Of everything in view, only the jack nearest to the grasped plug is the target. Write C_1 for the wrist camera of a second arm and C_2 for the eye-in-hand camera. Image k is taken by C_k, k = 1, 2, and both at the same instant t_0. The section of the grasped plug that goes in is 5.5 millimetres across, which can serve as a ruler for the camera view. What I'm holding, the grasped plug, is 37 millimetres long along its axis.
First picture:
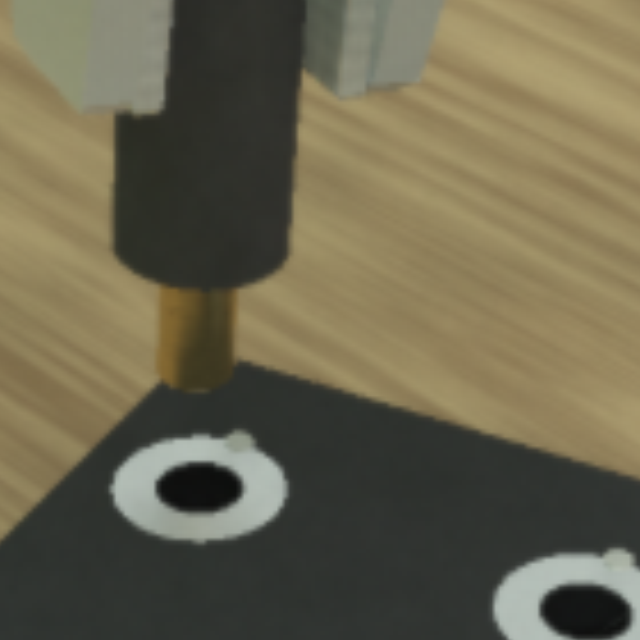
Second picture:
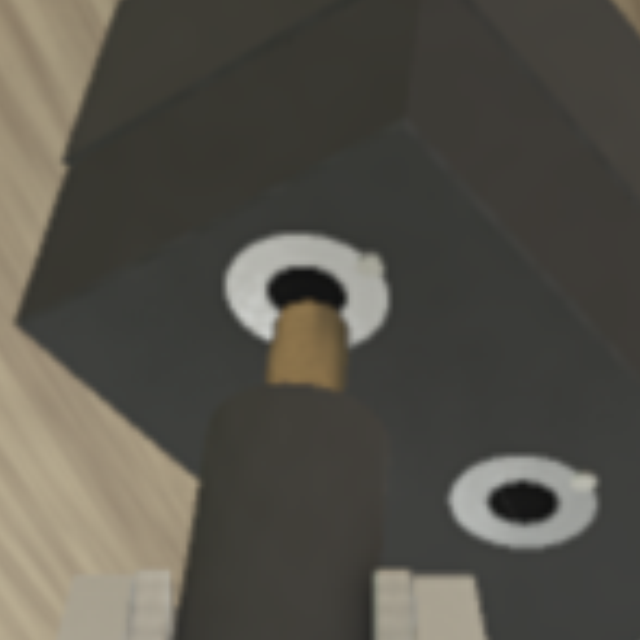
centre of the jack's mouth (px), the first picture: [199, 488]
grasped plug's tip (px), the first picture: [194, 378]
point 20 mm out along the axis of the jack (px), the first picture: [200, 244]
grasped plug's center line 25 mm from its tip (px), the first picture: [209, 61]
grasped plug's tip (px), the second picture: [312, 322]
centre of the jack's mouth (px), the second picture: [306, 294]
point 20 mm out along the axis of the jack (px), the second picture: [269, 503]
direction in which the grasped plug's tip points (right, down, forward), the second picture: [0.10, -0.67, 0.74]
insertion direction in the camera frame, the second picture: [0.14, -0.65, 0.74]
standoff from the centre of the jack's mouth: 7 mm
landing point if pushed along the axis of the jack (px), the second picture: [323, 258]
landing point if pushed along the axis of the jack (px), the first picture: [194, 454]
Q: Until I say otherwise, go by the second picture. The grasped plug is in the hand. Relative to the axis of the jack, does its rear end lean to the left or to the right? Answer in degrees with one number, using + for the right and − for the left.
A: 2.2
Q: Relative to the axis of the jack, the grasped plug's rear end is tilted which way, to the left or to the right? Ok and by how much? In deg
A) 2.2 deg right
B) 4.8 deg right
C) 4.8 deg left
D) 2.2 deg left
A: A
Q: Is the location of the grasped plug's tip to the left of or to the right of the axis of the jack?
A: right
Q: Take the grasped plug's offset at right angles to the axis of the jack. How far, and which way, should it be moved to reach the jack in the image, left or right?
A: 1 mm left
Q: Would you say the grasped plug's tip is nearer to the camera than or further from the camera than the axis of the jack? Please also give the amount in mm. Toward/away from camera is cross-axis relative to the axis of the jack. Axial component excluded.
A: nearer, 4 mm
